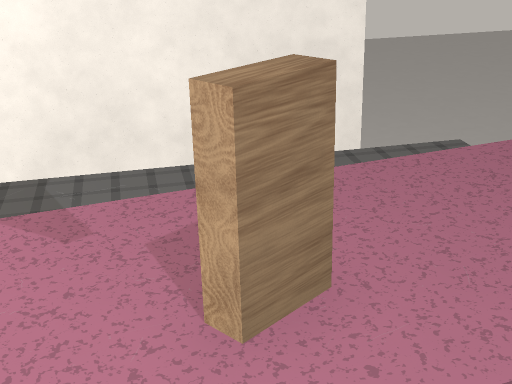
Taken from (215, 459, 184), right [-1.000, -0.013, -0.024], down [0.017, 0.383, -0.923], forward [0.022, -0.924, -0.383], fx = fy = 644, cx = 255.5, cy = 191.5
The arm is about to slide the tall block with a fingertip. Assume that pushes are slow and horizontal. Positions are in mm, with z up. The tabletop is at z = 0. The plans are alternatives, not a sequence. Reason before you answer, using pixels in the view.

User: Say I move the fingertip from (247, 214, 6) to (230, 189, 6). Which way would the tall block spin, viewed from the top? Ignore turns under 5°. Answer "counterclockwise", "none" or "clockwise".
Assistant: Center of mass: (268, 195)
Path: (203, 346) to (241, 315)
The line of the push goes through the center of mass.
That leaves almost no lever to turn it.
Answer: none

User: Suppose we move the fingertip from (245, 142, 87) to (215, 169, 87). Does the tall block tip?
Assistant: Center of mass: (268, 195)
Path: (210, 130) to (268, 146)
The push is 87 mm up, and the edge of the base is 13 mm past the center of mass.
Tipping takes table friction over about 0.1, and most tables have more.
Answer: Yes

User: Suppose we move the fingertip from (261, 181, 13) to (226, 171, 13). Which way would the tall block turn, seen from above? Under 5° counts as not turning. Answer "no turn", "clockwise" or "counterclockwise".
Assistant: Center of mass: (268, 195)
Path: (181, 296) to (250, 285)
Looking along the push, its line passes 1 mm left of the center of mass.
The fingertip meets that side 58° from head-on, so it slides along it, and the force ends up right of the center of mass.
That turns it counterclockwise.
Answer: counterclockwise
